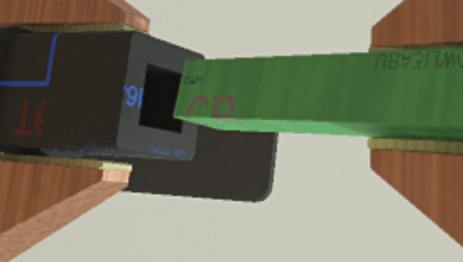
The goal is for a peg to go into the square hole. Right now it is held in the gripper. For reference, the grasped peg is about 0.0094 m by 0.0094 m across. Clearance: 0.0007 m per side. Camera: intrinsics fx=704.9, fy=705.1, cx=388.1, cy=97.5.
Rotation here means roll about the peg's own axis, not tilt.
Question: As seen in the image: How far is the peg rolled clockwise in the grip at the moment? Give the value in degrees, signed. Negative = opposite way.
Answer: +14
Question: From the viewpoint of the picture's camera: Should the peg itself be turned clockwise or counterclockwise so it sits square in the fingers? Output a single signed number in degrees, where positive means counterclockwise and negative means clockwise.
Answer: +14
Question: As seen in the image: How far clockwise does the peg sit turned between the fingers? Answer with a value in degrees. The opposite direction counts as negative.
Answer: +14
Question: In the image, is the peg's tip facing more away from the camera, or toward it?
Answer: Away
